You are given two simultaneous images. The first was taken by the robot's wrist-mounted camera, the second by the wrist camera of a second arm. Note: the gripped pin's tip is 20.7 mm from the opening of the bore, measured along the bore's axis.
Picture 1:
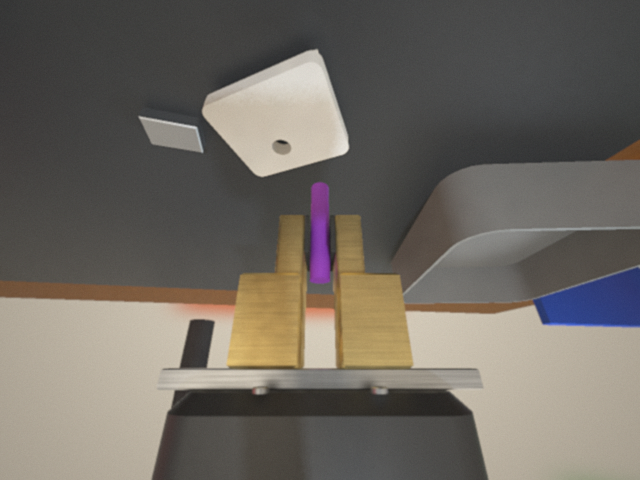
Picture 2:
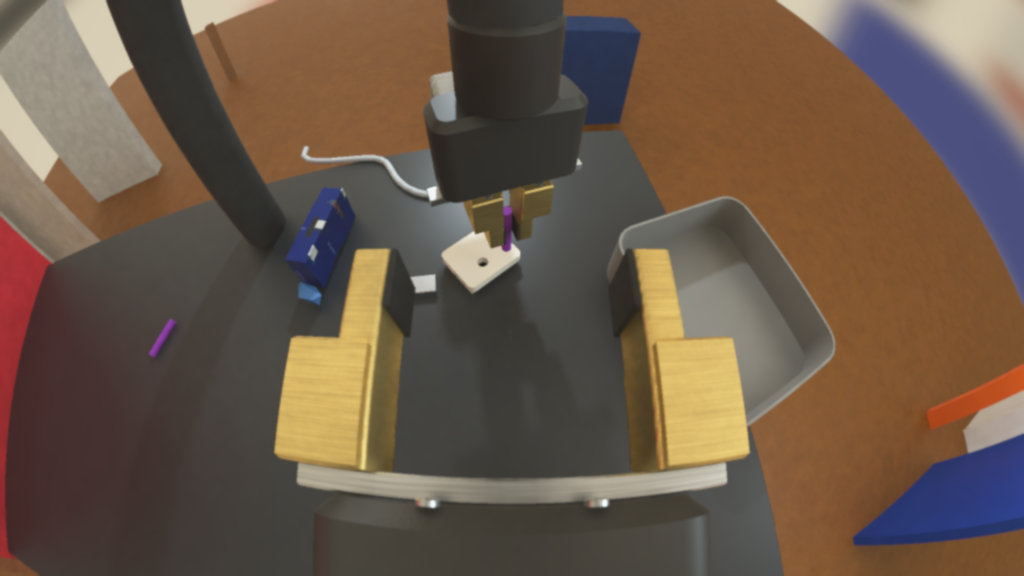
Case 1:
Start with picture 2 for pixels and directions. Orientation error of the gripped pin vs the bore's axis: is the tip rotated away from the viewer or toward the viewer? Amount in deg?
0°

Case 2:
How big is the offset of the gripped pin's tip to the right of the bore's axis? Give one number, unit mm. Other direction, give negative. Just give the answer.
20.3

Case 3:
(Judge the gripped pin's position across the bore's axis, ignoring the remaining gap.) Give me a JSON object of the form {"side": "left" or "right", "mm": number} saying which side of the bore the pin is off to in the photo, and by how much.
{"side": "right", "mm": 20.3}

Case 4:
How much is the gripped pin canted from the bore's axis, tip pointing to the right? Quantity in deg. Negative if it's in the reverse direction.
0
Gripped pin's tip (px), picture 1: [319, 188]
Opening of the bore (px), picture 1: [281, 147]
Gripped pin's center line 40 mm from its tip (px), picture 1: [319, 264]
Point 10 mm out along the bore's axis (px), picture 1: [280, 162]
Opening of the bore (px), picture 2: [482, 262]
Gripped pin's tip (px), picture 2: [506, 247]
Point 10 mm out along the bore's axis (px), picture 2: [482, 255]
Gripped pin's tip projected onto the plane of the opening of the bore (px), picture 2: [506, 261]
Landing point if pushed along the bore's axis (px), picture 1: [319, 156]

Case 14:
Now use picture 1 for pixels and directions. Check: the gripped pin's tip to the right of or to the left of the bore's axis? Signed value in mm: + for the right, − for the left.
19.9

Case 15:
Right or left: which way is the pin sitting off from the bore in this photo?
right
